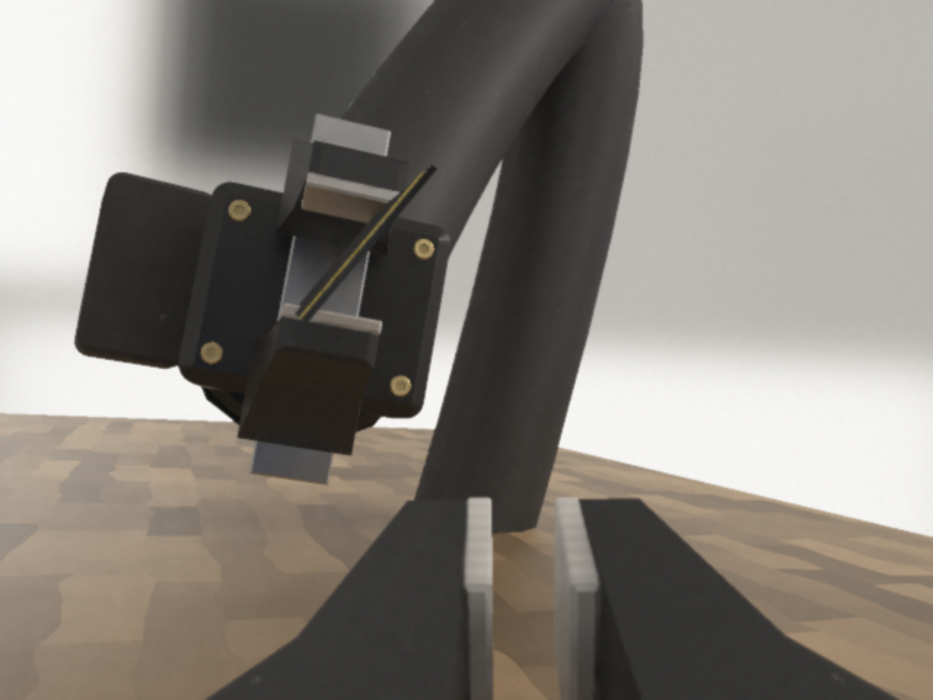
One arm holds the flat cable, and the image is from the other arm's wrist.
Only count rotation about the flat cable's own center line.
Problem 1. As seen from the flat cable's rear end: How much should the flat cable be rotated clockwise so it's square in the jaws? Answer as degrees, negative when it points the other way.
+29
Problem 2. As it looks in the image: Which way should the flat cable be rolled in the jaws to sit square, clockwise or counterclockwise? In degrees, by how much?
29° counterclockwise
